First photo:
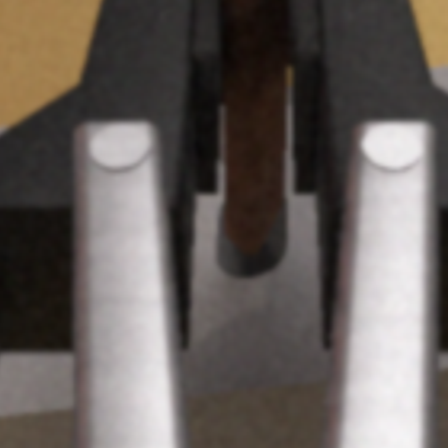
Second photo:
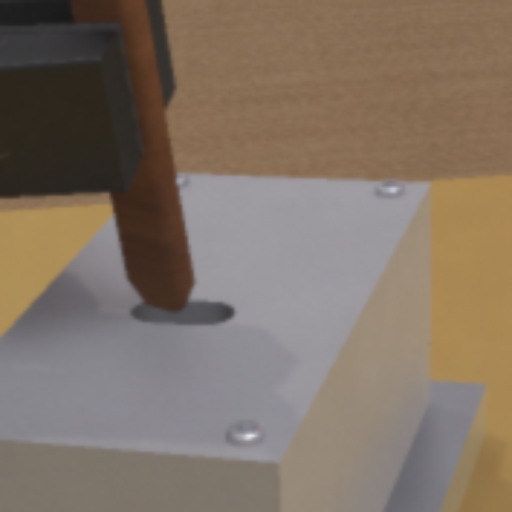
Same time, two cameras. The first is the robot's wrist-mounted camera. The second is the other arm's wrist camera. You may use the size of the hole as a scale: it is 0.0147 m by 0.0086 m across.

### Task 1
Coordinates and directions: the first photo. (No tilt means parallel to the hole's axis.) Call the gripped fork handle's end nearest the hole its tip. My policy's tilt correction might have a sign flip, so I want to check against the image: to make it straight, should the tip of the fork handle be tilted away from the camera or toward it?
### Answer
The tip should be tilted toward the camera.

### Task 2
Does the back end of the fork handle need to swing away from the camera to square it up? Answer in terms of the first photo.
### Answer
Yes

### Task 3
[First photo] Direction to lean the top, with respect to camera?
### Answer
Away from the camera.

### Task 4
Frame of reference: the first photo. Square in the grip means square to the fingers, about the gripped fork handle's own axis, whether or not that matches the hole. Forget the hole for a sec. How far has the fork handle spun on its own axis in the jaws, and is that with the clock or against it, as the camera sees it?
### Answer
23.8 degrees with the clock

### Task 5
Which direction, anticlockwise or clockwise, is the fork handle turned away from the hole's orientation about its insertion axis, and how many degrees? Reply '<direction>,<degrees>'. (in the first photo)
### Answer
clockwise,21.9

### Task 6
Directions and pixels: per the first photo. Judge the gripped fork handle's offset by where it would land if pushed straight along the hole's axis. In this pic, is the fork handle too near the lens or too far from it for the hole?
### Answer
Too near

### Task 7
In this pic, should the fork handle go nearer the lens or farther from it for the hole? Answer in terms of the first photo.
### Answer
Farther

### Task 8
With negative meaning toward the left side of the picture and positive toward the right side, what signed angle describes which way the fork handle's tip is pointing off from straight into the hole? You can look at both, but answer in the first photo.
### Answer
-11.3°

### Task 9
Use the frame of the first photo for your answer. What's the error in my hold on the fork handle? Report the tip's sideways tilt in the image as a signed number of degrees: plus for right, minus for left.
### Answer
-11.3°
